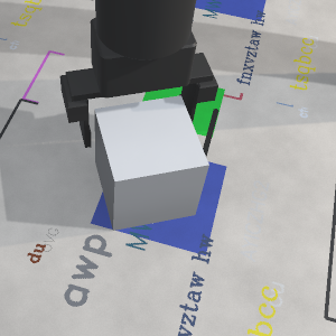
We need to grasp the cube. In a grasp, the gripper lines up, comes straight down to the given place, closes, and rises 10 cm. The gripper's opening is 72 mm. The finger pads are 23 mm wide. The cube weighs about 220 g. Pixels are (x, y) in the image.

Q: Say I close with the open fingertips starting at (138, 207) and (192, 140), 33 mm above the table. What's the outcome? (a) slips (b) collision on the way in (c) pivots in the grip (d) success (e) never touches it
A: b
